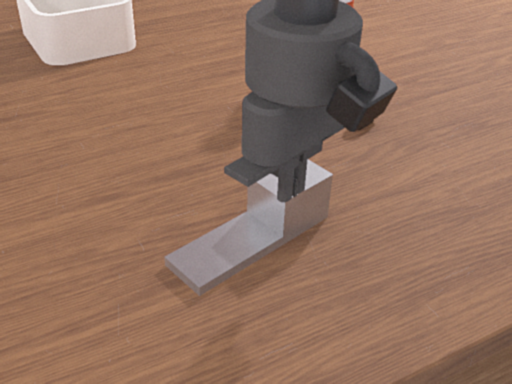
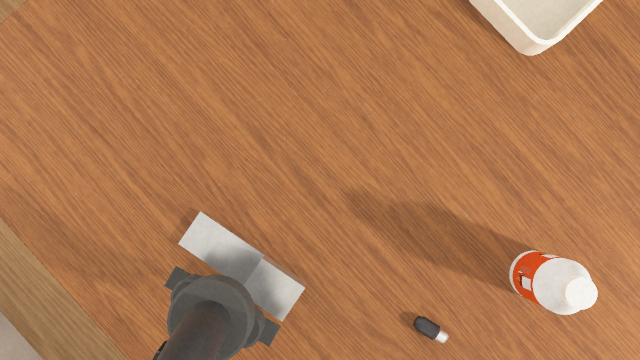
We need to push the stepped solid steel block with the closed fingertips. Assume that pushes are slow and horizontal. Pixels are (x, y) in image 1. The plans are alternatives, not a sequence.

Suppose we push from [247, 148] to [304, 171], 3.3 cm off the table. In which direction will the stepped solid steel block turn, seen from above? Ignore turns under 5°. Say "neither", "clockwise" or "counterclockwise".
clockwise

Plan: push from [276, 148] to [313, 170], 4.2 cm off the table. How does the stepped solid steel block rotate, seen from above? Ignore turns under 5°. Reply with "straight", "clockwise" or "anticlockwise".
clockwise

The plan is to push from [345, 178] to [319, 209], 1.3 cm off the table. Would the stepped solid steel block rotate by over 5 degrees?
Yes.
